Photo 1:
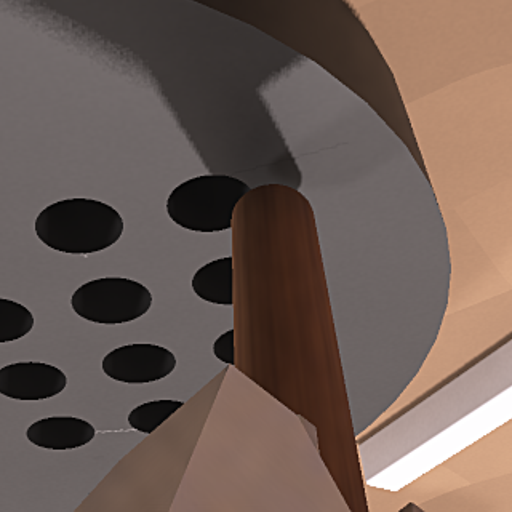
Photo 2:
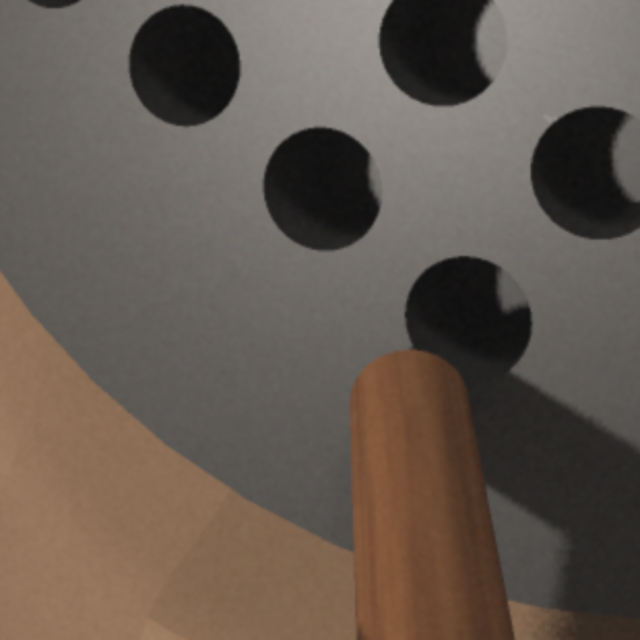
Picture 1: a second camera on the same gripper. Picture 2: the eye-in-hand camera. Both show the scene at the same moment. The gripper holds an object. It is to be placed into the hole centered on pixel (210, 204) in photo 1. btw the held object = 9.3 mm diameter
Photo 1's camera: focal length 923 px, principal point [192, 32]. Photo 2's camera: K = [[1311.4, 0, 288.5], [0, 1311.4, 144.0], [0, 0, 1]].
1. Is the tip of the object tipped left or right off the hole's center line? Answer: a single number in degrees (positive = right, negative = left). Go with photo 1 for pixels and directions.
3
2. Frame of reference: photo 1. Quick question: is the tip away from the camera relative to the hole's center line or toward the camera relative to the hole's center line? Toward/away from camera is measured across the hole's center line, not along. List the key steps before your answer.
Photo 1: tip at [272, 220], hole at [210, 204]
Photo 2: tip at [408, 402], hole at [467, 319]
Let g be the gap along the axis, d the offset away from photo 1's camera, and s the offset to the right in photo 1
s ≈ 6.8 mm
In photo 1 it looks 2.5 mm out along the axis: 0.78 g + 0.63 d - 0.03 s = 2.5
In photo 2 it looks 0.8 mm across the axis (right is positive): -1.0 d - 0.08 s = 0.8
Solving: g = 4.6 mm, d = -1.3 mm
Answer: toward
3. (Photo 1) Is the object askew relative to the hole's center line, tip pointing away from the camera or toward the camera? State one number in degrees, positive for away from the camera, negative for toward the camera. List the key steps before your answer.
If it were straight, the object would be seen about 52° from end-on
It's seen about 31° from end-on
Its rear end leans 52 - 31 = 21° toward the camera, so its tip points away from the camera
Answer: 21
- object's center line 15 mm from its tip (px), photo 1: [281, 302]
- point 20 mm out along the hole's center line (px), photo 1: [226, 360]
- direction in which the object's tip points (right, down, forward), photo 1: [0.03, -0.33, 0.94]
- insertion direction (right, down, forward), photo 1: [-0.06, -0.64, 0.76]
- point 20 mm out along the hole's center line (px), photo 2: [404, 392]
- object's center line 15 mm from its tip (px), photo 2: [421, 516]
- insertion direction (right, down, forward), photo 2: [0.33, -0.11, 0.94]
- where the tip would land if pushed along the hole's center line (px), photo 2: [422, 386]
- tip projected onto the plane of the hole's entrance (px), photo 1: [267, 189]
